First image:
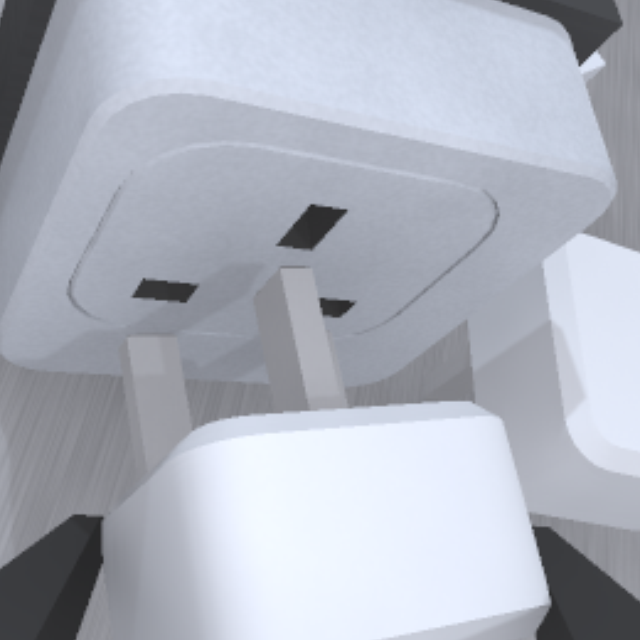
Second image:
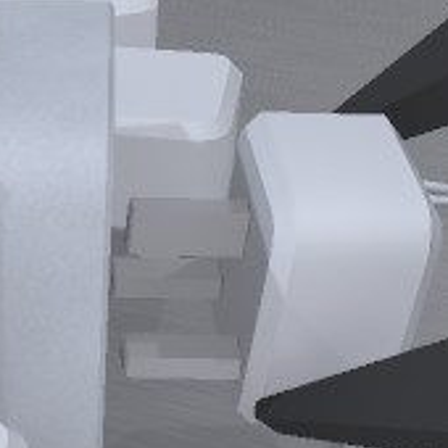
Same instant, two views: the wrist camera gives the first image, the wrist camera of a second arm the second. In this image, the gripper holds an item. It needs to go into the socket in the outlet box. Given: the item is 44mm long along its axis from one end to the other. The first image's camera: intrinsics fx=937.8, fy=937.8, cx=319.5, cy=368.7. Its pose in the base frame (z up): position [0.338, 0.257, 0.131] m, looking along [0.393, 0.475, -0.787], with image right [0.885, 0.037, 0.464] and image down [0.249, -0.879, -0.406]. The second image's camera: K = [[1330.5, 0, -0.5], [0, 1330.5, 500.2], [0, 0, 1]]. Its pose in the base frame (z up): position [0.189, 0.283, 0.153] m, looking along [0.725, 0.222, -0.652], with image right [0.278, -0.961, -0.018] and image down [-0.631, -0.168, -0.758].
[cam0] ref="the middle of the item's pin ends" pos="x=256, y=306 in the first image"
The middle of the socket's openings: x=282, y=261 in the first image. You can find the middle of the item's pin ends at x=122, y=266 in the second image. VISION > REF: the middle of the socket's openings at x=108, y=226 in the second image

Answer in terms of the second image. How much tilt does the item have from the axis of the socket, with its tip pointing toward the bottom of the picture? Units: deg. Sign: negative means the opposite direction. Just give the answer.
0

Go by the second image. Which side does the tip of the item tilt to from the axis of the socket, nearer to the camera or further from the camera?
Nearer

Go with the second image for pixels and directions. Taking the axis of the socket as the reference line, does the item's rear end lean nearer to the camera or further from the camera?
Further

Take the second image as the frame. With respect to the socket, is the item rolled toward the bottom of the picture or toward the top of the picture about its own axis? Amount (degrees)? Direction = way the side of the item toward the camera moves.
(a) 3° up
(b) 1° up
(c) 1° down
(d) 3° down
d

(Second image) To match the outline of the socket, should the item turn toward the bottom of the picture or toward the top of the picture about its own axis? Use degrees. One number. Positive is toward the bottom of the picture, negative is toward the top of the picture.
-3

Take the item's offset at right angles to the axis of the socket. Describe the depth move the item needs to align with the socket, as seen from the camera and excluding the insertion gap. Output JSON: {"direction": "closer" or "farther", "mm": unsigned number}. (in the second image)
{"direction": "closer", "mm": 2.8}
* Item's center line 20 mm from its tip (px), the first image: x=287, y=465
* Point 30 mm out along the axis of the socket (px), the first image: x=321, y=510
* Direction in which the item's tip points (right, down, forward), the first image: [-0.20, -0.94, 0.29]
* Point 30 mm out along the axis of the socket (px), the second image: x=300, y=230
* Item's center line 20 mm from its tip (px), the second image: x=245, y=269
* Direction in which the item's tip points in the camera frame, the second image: [-1.00, -0.02, -0.04]
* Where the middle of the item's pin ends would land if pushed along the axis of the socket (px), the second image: x=107, y=265
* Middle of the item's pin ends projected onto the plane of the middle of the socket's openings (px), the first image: x=253, y=288

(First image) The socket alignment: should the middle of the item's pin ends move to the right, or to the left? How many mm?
3.8 mm right

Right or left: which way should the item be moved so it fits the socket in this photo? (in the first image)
right
